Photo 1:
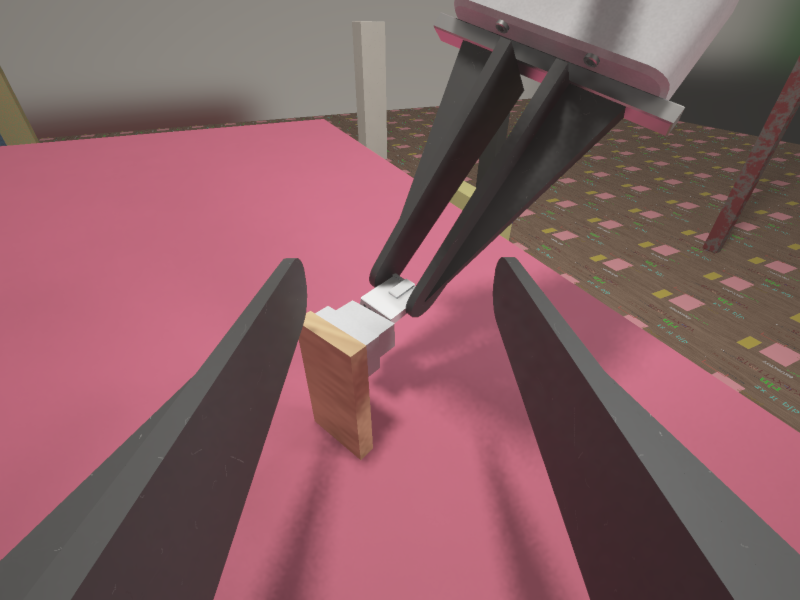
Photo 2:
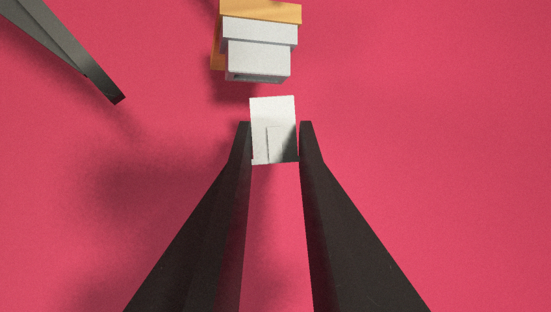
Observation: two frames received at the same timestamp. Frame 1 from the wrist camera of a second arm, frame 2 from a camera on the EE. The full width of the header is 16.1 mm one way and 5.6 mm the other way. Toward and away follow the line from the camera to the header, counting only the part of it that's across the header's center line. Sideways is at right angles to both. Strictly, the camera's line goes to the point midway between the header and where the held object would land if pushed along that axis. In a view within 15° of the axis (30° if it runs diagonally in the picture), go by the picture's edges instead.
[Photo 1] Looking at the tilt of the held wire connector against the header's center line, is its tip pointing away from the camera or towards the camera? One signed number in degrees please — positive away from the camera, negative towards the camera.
-4

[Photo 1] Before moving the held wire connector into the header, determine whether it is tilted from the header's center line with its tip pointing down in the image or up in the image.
down

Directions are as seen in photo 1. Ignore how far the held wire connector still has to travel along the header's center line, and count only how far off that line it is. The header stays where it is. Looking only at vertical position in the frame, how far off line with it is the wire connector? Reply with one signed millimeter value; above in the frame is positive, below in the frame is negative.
+3 mm

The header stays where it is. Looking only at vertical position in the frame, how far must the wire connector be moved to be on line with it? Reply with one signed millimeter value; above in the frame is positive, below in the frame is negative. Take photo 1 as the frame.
-3 mm

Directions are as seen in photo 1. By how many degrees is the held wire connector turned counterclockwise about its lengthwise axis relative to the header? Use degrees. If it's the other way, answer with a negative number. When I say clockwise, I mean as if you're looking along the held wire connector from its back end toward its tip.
13

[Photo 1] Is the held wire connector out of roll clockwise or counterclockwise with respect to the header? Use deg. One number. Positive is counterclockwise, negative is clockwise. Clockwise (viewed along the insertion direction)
13

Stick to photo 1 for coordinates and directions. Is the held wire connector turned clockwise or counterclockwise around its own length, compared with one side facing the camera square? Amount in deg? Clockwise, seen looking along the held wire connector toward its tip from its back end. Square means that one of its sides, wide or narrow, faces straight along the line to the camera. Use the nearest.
clockwise, 28°

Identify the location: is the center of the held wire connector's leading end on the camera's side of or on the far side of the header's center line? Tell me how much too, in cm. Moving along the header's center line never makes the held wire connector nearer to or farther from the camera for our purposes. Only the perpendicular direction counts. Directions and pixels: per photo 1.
far side, 0.5 cm

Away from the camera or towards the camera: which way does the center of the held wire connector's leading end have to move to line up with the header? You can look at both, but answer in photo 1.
towards

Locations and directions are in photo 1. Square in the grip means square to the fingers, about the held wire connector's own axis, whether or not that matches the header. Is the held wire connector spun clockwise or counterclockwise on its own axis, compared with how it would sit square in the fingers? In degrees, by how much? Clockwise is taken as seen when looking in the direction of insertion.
clockwise, 1°
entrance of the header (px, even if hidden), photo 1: (374, 322)
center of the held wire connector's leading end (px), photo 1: (374, 312)
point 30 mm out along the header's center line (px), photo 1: (424, 288)
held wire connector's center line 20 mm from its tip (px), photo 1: (404, 291)
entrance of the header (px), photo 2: (257, 78)
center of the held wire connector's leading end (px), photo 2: (271, 97)
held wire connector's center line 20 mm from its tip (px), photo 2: (275, 153)
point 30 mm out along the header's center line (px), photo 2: (257, 165)
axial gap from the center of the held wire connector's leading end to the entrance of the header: 0.6 cm
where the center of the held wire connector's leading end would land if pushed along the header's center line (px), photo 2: (271, 81)
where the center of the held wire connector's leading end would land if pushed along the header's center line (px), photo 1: (363, 320)
